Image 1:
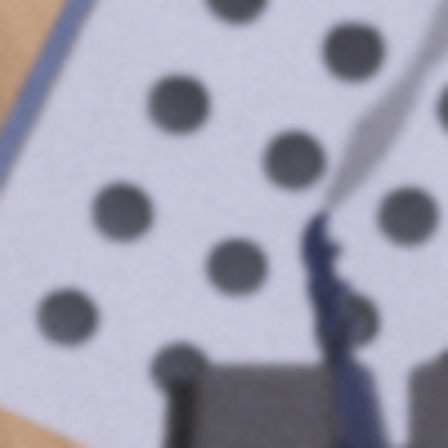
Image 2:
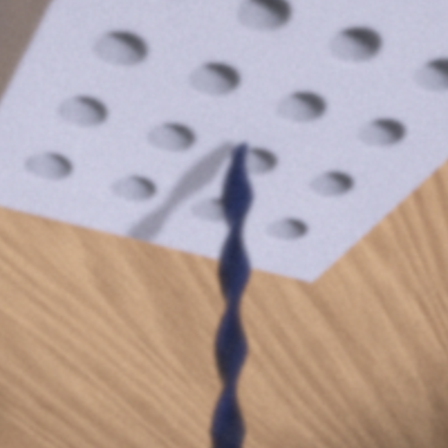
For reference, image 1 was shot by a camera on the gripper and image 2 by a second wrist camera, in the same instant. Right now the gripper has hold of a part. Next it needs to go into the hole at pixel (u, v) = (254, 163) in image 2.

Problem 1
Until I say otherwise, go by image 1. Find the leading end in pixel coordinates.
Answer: (317, 228)
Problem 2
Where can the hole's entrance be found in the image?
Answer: (294, 160)
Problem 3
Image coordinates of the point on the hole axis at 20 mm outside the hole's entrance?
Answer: (287, 251)
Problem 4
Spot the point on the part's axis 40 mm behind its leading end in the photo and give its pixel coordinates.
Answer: (355, 412)
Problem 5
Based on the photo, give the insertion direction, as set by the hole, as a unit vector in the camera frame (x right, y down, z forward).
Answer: [0.00, -0.29, 0.96]
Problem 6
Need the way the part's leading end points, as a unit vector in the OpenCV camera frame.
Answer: [-0.08, -0.23, 0.97]
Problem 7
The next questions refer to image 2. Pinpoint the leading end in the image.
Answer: (239, 150)
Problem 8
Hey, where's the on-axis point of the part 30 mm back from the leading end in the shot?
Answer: (229, 402)
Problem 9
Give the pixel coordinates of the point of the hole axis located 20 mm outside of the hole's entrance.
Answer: (263, 313)
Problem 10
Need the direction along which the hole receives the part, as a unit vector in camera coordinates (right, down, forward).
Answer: [-0.04, -0.90, 0.43]
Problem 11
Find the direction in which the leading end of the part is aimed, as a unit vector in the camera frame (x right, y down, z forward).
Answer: [0.04, -0.93, 0.37]
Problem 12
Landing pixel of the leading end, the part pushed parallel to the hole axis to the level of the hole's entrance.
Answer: (238, 135)
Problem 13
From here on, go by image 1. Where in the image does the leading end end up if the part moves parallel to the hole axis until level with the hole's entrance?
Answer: (318, 219)
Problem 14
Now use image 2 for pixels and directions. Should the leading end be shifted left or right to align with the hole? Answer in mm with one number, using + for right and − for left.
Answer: 2
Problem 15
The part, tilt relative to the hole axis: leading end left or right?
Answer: right
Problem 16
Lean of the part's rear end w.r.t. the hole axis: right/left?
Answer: left
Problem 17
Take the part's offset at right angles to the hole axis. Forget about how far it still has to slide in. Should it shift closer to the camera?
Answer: No
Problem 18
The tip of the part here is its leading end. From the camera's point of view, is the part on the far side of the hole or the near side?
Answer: The near side
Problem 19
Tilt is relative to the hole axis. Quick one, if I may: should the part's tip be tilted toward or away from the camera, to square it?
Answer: Away
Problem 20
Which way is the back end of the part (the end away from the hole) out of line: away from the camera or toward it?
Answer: Away from the camera
